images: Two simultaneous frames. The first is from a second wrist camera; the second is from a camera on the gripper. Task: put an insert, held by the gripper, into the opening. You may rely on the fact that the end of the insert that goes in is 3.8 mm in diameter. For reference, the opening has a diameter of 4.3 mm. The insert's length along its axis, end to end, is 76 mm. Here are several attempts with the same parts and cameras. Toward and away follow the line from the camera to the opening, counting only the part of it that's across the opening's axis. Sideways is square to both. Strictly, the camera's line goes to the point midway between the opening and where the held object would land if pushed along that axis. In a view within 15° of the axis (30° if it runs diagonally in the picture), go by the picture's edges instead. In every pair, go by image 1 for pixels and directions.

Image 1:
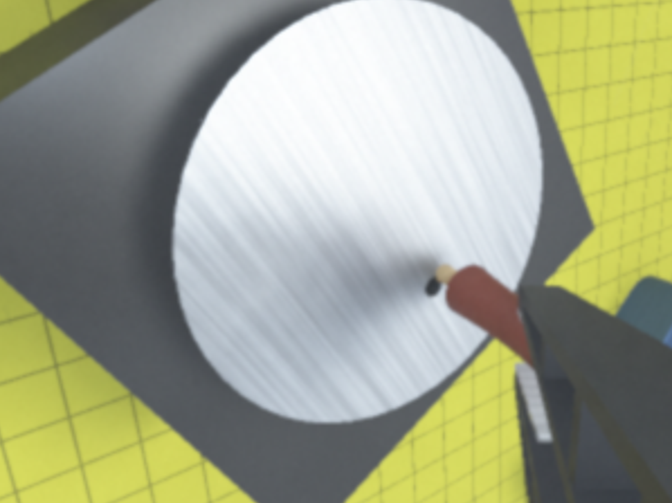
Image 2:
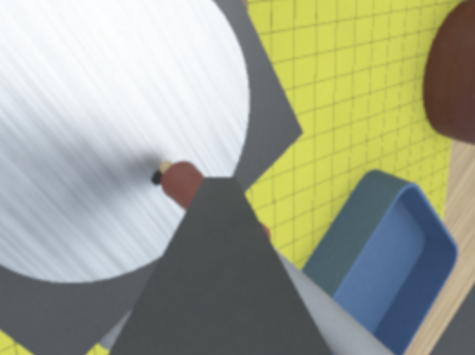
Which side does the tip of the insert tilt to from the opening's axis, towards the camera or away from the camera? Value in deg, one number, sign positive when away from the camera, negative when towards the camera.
3

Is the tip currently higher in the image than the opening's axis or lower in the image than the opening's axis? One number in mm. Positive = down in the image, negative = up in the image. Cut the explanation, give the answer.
-3.5

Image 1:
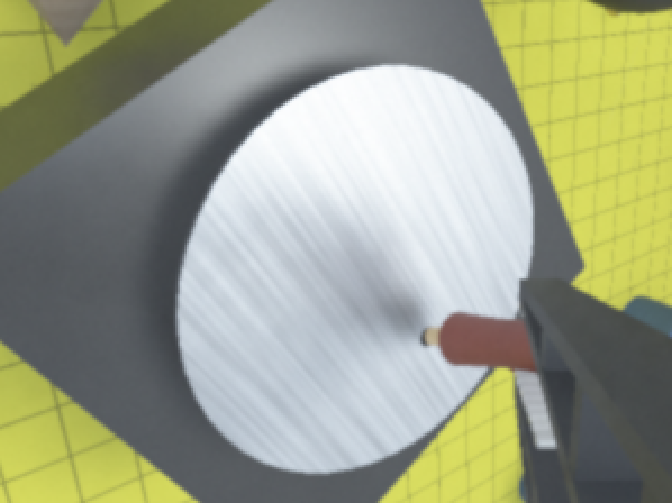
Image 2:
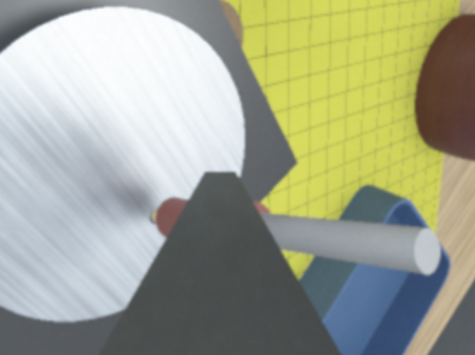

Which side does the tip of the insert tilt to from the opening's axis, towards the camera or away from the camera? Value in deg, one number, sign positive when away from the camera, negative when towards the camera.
12

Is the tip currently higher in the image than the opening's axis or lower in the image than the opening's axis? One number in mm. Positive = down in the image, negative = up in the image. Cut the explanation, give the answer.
-0.5

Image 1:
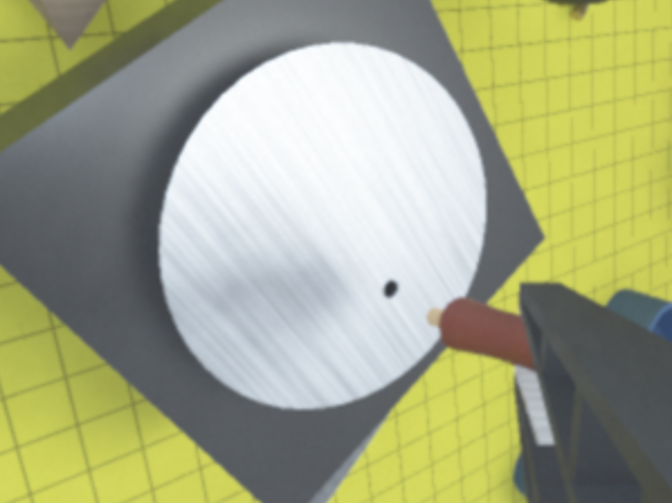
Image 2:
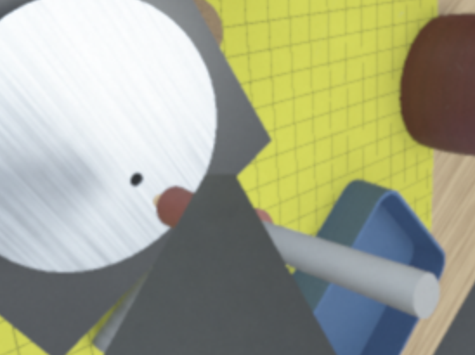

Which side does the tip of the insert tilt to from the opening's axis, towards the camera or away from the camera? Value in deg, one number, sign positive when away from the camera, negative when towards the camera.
5

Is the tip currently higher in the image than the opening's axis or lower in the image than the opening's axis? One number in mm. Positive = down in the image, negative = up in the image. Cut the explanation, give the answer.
1.3

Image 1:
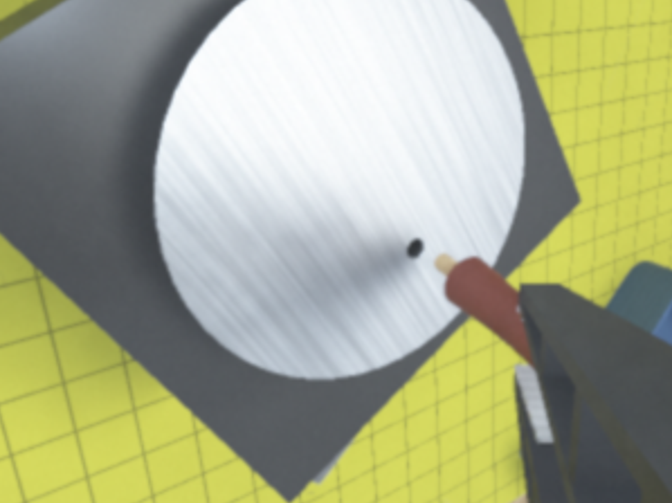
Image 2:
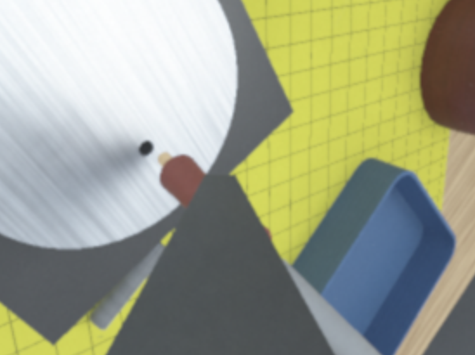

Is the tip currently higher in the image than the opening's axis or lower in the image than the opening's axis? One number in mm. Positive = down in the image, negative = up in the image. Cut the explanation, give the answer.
0.0

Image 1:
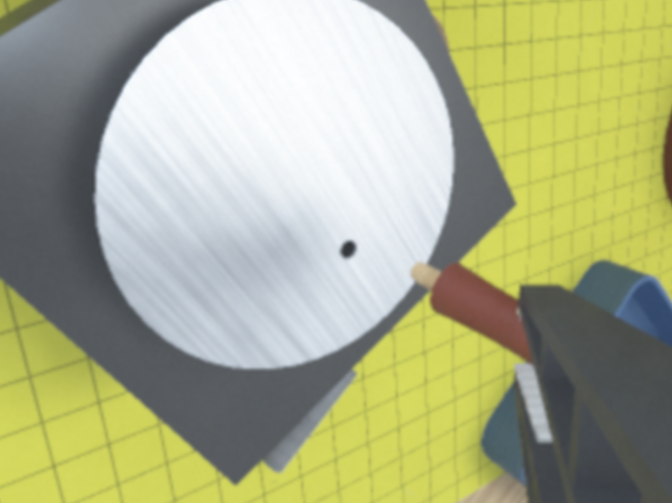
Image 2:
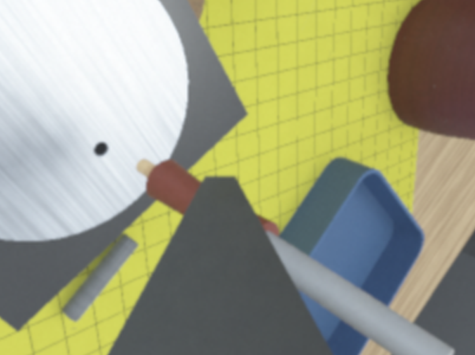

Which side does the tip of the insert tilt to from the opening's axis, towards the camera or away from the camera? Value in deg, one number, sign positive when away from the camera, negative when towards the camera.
-12

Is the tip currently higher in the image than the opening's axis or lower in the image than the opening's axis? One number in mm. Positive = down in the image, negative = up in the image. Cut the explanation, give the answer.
-2.8
